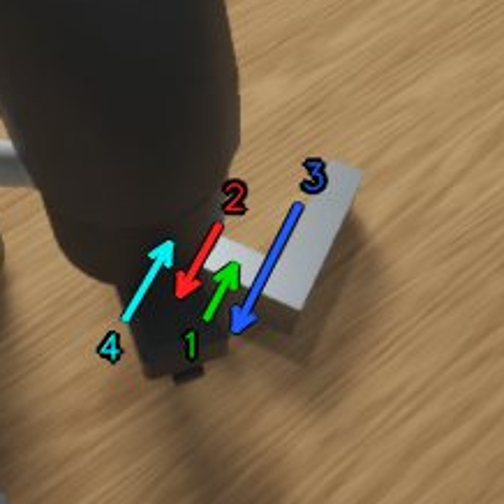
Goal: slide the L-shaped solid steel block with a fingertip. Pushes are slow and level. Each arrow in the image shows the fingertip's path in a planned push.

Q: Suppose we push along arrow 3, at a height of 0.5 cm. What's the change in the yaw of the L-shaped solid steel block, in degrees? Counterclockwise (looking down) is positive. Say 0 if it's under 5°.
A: 0
